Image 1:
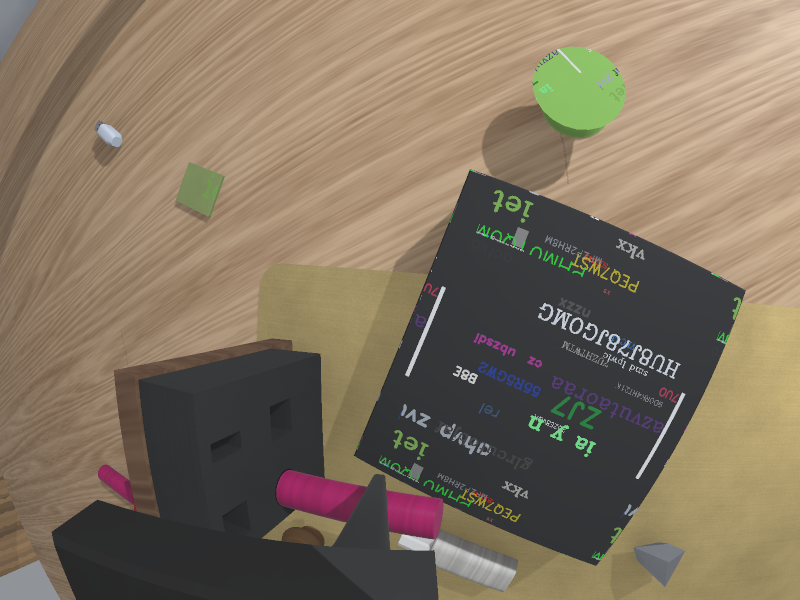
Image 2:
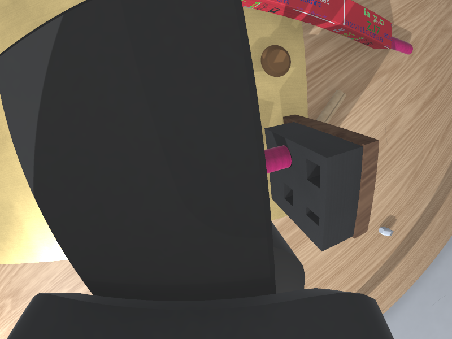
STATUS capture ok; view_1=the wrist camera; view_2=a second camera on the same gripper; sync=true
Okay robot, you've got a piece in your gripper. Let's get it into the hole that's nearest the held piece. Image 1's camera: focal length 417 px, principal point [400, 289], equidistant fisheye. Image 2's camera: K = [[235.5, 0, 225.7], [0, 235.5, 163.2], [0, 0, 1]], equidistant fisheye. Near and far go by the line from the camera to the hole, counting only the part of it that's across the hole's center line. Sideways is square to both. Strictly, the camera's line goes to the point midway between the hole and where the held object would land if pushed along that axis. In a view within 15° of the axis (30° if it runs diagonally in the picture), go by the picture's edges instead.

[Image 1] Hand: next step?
It's lined up and straight, so slide it straight in.

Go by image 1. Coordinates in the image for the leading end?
[286, 488]

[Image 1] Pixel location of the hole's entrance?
[286, 487]

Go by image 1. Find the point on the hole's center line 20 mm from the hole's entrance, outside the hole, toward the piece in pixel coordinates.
[332, 499]

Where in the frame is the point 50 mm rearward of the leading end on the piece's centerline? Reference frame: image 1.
[413, 515]

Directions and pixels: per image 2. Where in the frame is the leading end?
[285, 156]

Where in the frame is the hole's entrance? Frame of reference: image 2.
[286, 156]

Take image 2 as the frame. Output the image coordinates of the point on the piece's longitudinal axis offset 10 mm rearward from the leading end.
[271, 160]

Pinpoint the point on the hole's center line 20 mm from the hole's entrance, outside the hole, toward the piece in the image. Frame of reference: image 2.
[257, 164]

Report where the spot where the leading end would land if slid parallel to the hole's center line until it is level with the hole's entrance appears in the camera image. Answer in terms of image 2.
[286, 156]

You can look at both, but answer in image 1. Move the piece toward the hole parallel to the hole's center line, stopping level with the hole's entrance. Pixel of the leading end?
[286, 487]
